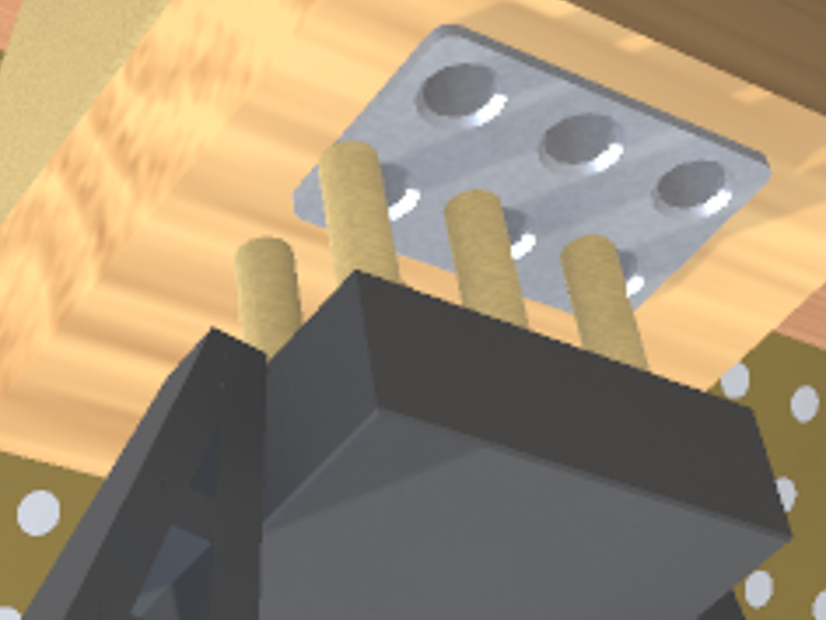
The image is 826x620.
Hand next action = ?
Move the grasped plug 9.7 mm to the right and 1.7 mm nearer to the camera. Then guide it straight in.
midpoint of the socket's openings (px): (537, 192)
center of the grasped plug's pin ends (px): (429, 255)
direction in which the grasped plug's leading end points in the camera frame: [-0.18, -0.68, 0.71]
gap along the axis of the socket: 2.6 mm
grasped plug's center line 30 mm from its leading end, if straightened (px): (490, 570)
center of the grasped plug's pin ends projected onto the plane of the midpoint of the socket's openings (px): (424, 231)
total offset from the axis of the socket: 9.9 mm
